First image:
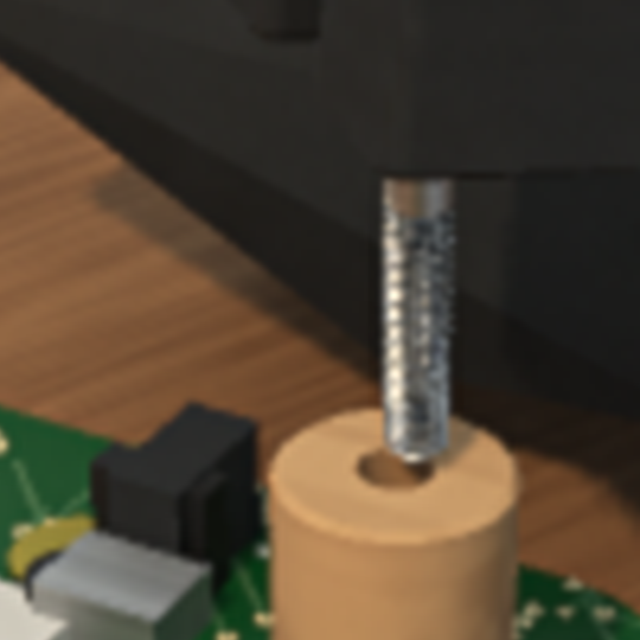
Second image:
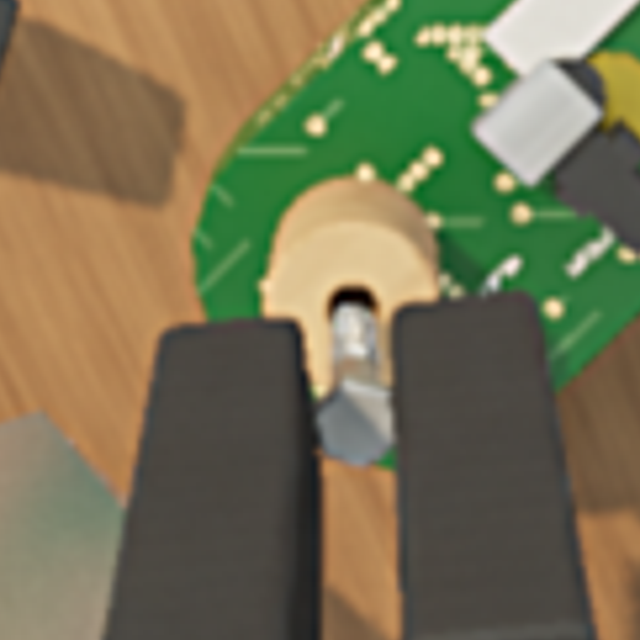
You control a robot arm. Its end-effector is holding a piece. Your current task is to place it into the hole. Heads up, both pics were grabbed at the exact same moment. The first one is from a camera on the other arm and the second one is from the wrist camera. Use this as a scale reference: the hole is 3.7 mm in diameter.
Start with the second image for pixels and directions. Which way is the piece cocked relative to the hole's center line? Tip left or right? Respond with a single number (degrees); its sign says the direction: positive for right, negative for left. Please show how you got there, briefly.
Tip at (353, 327)
20 mm back along its center line: (356, 413)
If it were straight, that would be at (348, 412)
The difference has a component of 8.0 px right
At about 17.23 px/mm, that's 8.0 / 17.23 = 0.5 mm
Its tail end leans asin(0.5 / 20) = 1° that way, so its tip points left
So: -1
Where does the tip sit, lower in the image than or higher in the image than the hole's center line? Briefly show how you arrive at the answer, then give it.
Tip at (353, 327), hole at (352, 309)
Gap along the axis ≈ 1.1 mm
Pushed straight in, it lands at (353, 323)
Its miss has a component of 14.3 px down in the image
Scale that way ≈ 14.79 px/mm
Offset = 14.3 / 14.79 = 1.0 mm
So: Lower
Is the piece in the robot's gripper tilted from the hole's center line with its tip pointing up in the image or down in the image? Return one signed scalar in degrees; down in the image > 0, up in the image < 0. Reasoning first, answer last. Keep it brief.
Tip at (353, 327)
20 mm back along its center line: (356, 413)
If it were straight, that would be at (348, 412)
The difference has a component of 0.7 px down in the image
At about 16.57 px/mm, that's 0.7 / 16.57 = 0.0 mm
Its tail end leans asin(0.0 / 20) = 0° that way
So: 0
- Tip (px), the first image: (415, 444)
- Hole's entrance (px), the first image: (395, 468)
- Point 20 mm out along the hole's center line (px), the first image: (400, 65)
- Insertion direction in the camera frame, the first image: [-0.06, 0.78, 0.63]
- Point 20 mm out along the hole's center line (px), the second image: (347, 391)
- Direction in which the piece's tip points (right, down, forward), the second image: [-0.01, -0.23, 0.97]
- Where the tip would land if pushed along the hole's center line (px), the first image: (415, 465)
